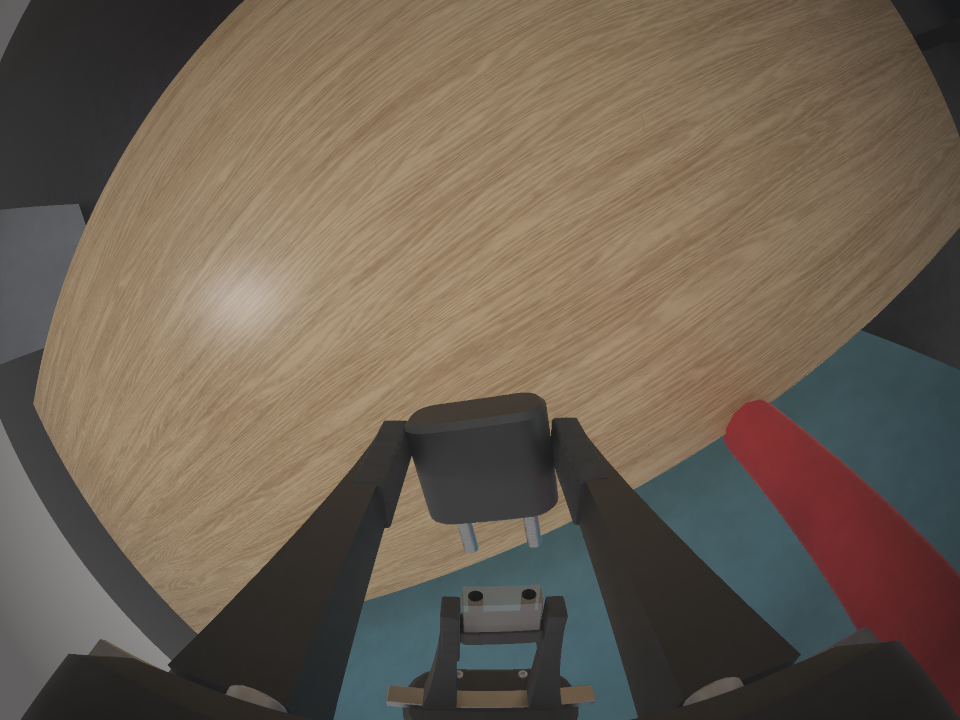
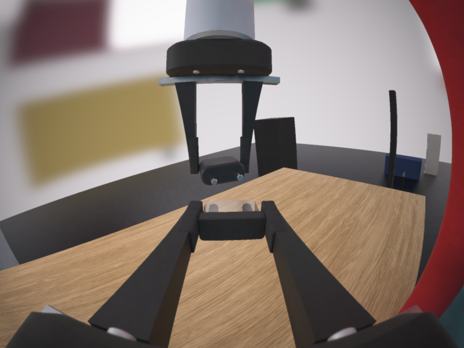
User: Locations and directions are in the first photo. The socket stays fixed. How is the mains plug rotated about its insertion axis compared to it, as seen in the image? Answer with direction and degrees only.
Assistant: clockwise 6 degrees
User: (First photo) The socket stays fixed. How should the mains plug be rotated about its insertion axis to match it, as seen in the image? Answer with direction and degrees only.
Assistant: counterclockwise 6 degrees
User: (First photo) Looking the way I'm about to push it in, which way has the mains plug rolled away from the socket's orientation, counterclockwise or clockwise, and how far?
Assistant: Clockwise, 6°.
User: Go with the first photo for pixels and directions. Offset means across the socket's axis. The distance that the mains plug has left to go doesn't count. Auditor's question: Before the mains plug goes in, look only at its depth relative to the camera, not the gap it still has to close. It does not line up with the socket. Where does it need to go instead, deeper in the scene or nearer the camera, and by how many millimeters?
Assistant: Deeper in the scene, 7.1 mm
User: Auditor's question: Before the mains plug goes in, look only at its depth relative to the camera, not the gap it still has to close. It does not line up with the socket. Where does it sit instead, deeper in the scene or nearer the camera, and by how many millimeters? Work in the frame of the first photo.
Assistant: Nearer the camera, 7.1 mm
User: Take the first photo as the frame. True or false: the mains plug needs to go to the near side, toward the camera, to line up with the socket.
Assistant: False
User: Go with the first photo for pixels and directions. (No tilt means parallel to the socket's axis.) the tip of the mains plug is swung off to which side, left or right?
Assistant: right
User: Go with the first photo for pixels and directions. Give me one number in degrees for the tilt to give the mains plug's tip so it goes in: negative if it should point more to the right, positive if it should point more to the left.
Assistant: +10°
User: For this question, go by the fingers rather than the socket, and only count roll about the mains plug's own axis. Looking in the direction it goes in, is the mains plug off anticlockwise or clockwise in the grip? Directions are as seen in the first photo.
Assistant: clockwise
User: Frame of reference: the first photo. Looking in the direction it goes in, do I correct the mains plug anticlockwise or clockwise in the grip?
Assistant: anticlockwise
